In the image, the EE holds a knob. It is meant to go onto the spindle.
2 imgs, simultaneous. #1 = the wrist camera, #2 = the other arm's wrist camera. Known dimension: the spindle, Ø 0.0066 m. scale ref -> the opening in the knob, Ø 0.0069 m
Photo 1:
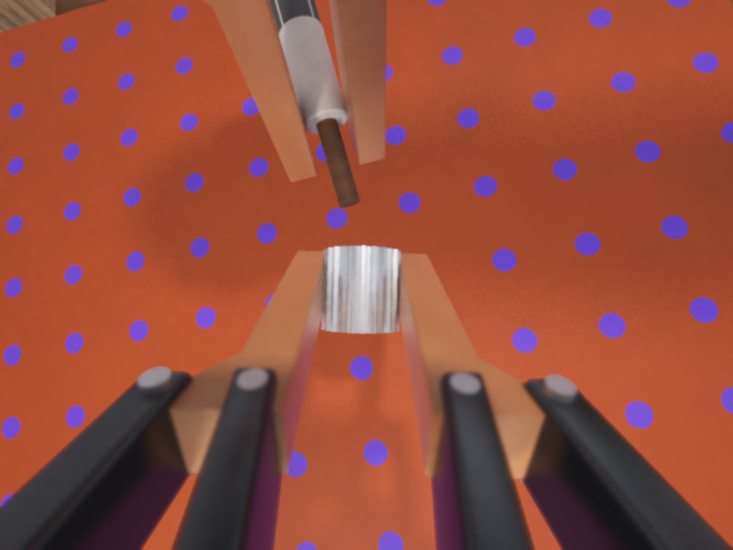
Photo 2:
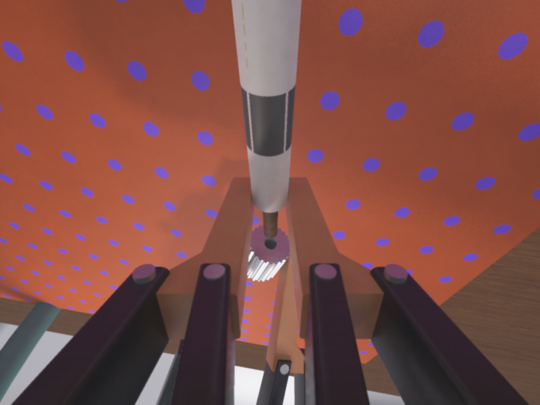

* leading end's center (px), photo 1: (362, 251)
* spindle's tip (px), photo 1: (349, 203)
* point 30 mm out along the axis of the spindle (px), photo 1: (376, 298)
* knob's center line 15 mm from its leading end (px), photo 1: (361, 300)
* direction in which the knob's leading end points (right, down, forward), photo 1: [0.02, -1.00, 0.07]
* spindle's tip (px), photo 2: (270, 232)
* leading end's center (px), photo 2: (270, 243)
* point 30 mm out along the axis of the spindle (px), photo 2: (271, 259)
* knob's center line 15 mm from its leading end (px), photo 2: (262, 255)
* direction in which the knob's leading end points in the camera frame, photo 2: [0.29, -0.59, -0.76]
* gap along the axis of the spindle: 0.0148 m
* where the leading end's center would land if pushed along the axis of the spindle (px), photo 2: (270, 228)
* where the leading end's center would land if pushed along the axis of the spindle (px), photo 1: (349, 205)
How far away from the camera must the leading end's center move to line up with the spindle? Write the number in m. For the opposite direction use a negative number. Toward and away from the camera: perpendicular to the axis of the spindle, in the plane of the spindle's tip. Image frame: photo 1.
-0.0019
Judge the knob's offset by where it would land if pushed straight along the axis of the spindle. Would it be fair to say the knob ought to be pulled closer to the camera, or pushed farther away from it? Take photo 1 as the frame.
pulled
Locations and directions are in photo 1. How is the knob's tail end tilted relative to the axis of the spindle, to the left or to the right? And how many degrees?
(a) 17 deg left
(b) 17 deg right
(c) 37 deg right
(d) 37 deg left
a
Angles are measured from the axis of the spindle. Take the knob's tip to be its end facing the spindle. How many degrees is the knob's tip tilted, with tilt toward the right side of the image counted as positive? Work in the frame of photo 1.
17°
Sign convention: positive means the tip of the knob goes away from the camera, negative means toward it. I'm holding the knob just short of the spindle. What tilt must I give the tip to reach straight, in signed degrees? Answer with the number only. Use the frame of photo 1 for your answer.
-2
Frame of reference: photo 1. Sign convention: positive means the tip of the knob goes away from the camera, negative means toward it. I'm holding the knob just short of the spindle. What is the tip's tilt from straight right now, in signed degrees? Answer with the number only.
2
